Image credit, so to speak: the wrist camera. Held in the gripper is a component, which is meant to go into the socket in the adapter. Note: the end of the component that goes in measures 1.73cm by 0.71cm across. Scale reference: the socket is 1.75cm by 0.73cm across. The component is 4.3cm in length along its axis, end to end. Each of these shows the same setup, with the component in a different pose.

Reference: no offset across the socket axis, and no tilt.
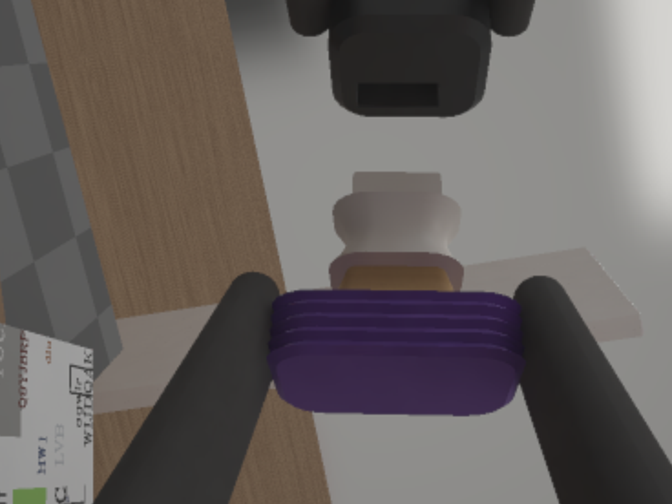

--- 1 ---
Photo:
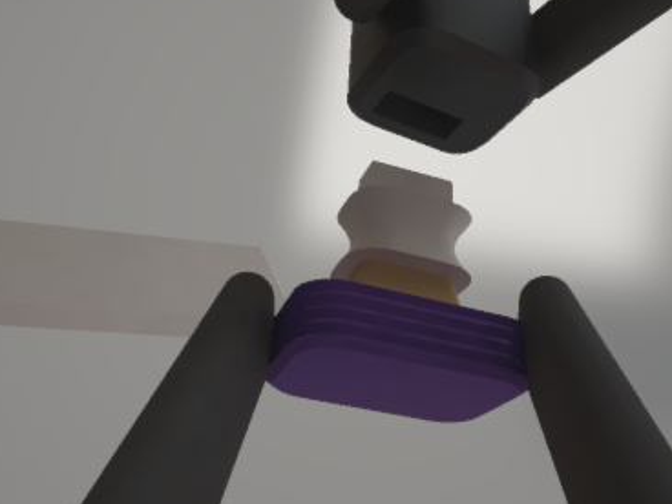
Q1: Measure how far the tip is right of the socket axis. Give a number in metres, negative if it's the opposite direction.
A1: -0.0023
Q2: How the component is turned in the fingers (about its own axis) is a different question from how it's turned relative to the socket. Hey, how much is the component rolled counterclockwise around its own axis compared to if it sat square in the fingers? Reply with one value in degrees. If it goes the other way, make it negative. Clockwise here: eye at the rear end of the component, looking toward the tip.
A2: -21
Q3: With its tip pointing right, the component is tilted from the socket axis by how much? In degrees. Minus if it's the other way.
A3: 3
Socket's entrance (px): (417, 116)

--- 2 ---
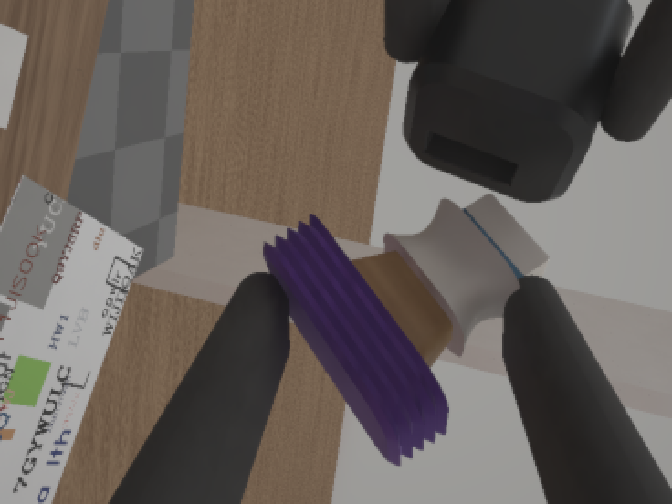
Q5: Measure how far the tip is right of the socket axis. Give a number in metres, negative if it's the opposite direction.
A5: 0.0136
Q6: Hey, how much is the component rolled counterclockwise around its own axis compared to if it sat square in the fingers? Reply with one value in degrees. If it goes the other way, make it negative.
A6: 3
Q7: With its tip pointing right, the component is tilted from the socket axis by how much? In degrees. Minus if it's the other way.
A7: 33
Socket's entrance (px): (469, 159)

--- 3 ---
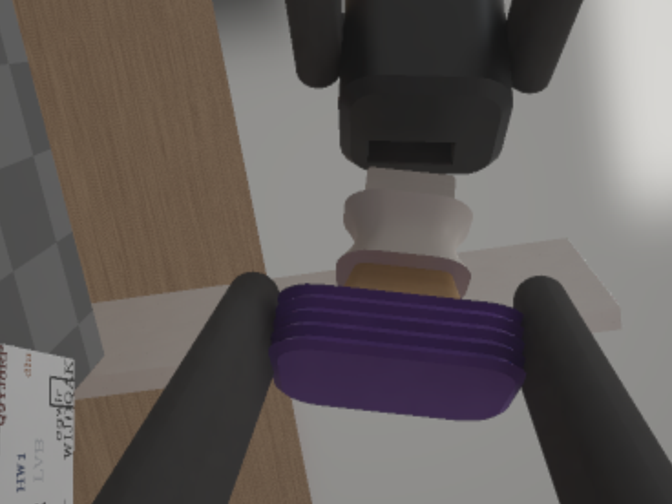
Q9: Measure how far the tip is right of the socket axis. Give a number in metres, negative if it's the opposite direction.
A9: 0.0000
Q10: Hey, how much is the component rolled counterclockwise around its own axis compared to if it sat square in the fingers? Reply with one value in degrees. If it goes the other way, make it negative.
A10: -4
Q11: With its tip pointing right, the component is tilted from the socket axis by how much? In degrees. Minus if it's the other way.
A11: 4
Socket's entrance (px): (410, 153)

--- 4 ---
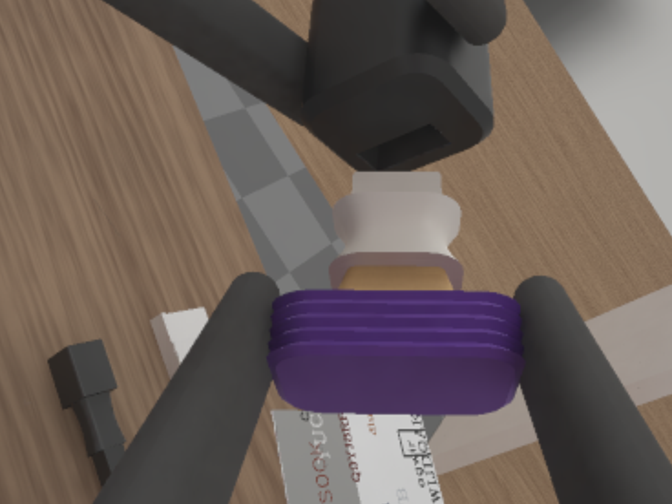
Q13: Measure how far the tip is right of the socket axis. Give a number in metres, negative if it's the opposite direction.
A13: -0.0012
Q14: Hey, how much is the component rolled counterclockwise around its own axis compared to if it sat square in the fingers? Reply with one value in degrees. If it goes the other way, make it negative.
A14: 1
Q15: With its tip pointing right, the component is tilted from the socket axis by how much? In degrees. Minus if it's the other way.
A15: 0
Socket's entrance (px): (403, 149)

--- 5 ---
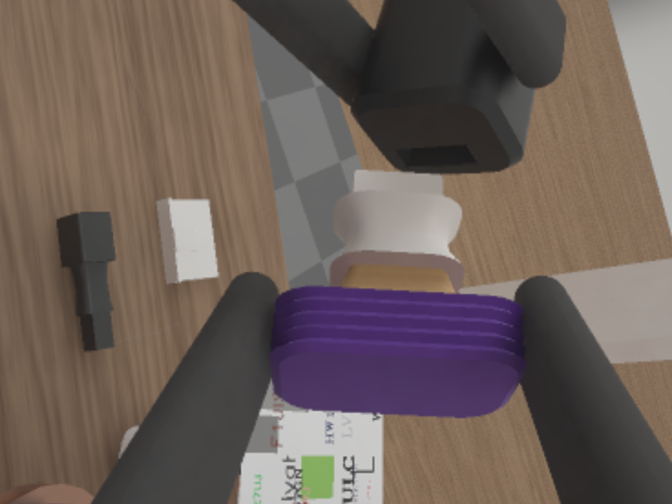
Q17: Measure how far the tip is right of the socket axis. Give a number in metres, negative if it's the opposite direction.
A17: -0.0064
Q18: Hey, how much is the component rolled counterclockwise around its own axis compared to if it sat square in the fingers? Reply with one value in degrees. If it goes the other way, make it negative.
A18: -5
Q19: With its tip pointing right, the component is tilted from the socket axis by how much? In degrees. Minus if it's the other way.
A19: -12
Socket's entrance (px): (434, 157)

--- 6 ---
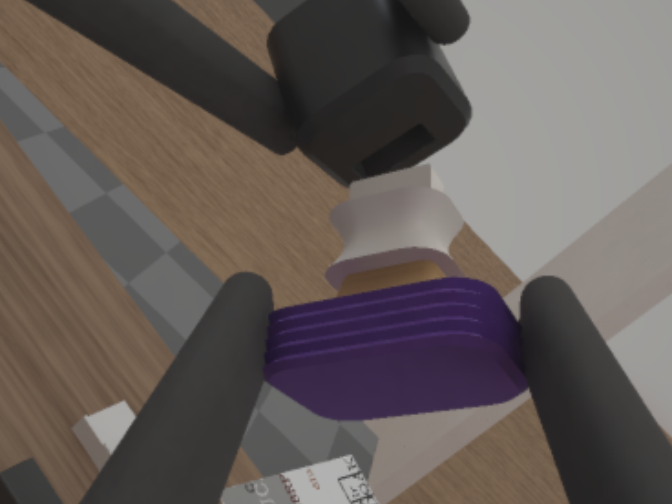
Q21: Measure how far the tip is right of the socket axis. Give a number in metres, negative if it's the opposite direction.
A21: -0.0016
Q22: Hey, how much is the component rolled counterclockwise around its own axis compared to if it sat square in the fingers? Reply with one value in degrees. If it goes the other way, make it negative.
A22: 23
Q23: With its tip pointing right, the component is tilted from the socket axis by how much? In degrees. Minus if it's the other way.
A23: 18
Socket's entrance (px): (393, 154)

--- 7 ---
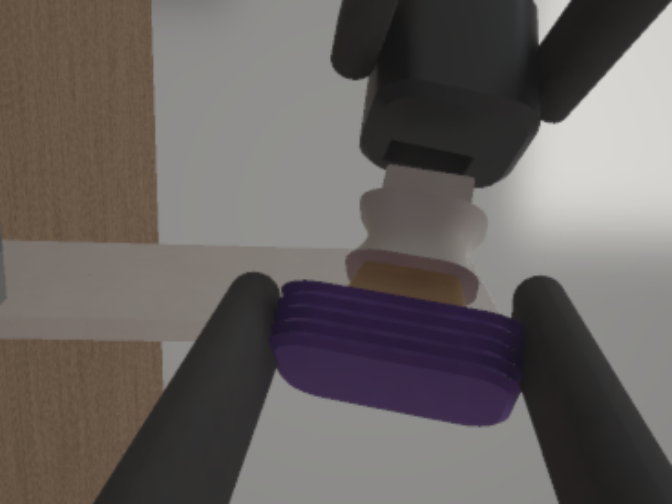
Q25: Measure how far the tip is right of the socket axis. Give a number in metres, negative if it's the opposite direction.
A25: 0.0010
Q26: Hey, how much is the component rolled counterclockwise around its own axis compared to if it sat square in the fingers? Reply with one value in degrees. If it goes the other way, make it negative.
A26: 0
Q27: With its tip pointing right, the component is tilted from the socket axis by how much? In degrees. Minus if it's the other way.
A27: 6
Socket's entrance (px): (427, 158)
